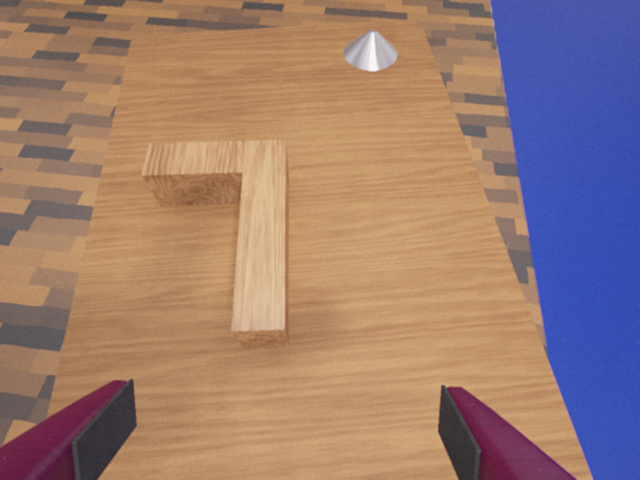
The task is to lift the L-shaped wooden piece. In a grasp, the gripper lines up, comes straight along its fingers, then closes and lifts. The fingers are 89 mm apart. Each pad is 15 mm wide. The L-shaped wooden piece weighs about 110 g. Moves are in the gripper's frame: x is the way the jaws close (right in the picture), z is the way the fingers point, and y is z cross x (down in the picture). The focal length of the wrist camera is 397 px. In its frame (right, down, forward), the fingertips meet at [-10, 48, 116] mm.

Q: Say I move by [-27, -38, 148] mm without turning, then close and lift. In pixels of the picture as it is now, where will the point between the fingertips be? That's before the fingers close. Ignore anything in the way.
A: [266, 215]

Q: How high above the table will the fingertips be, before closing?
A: 19 mm

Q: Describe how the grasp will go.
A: It's held firmly, and lifts cleanly.

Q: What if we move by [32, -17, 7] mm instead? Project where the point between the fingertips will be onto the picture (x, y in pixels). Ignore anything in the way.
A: [393, 343]

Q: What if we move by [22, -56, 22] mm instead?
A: [362, 208]
